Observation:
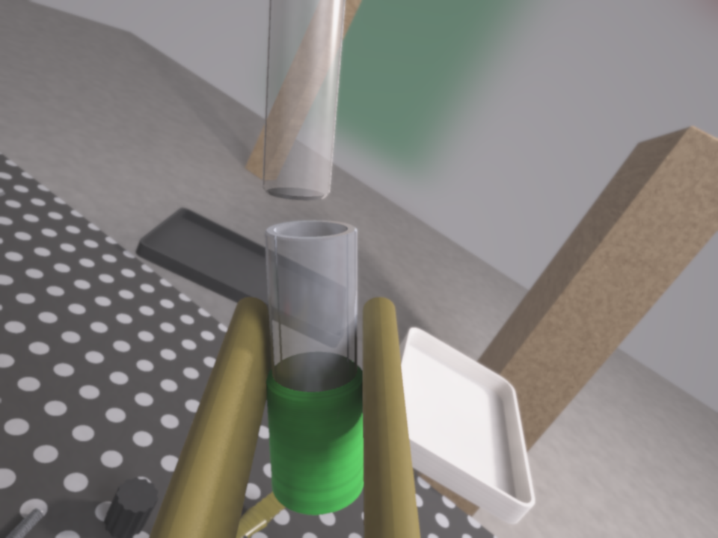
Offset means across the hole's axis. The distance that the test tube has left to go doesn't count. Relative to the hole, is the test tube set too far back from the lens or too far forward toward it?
Too far back from the lens, 5.6 mm.
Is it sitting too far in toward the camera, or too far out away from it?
Too far out away from it
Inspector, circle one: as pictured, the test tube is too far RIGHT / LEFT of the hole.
Left
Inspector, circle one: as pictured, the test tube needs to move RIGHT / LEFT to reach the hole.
Right
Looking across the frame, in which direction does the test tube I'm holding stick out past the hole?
To the left.
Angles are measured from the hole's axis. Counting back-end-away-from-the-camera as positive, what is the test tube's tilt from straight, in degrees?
-4 degrees
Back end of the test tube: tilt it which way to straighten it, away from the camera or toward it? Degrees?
Away from the camera, 4°
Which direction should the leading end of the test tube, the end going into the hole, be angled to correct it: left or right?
right
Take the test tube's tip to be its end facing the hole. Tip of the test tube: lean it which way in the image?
Right
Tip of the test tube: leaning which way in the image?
Left
